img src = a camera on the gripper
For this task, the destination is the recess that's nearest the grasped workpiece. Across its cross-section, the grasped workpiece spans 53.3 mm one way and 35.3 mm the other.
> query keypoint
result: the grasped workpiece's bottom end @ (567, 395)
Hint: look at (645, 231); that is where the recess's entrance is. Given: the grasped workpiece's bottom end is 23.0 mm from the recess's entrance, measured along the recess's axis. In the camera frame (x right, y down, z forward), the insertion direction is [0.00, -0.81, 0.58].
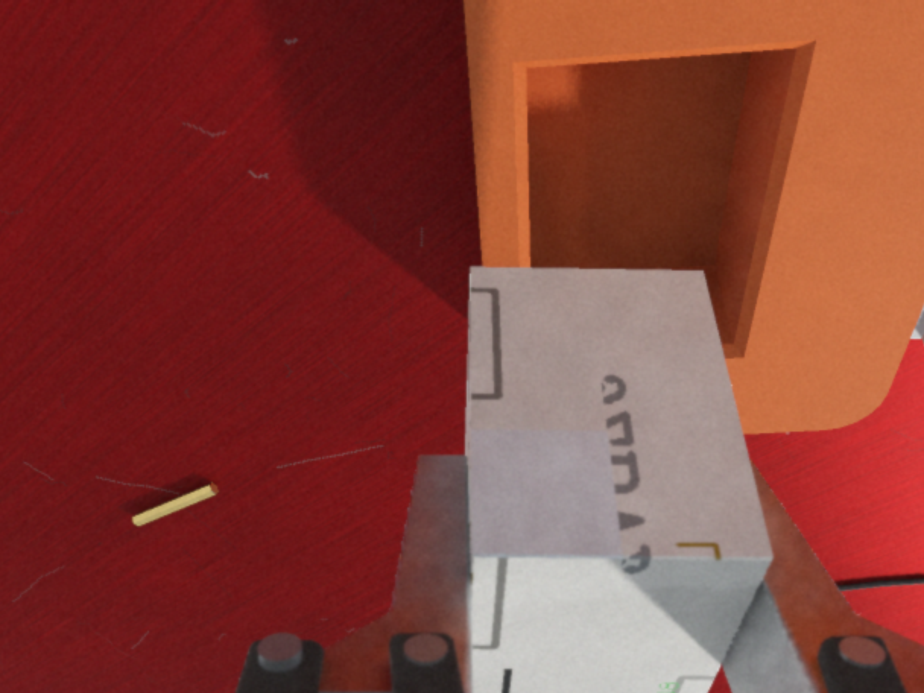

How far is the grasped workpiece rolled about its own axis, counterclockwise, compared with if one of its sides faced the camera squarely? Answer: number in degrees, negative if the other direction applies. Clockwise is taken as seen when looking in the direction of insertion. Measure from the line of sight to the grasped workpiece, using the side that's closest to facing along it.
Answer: -10.0
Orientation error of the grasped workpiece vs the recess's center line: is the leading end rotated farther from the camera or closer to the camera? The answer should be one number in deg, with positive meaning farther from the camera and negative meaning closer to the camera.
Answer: 0.9
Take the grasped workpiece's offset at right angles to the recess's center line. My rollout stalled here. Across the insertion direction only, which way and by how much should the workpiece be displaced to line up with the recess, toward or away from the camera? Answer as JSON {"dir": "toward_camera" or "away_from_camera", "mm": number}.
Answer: {"dir": "toward_camera", "mm": 13.2}
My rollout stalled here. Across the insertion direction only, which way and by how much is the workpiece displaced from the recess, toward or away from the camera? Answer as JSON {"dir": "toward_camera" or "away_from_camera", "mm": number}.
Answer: {"dir": "away_from_camera", "mm": 13.2}
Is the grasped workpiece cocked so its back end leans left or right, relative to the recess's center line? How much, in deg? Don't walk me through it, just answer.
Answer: 0.1 deg right
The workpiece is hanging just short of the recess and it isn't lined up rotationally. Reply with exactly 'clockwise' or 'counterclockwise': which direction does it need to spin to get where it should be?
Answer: counterclockwise
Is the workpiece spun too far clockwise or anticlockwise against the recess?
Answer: clockwise
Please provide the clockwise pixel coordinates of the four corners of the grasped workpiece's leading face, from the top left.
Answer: (470, 265), (702, 269), (642, 494), (463, 491)
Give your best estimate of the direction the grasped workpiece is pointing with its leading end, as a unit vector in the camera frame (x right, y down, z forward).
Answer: [0.00, -0.80, 0.60]
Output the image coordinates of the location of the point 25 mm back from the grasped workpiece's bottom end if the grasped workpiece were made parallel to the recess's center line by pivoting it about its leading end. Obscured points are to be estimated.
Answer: (578, 508)
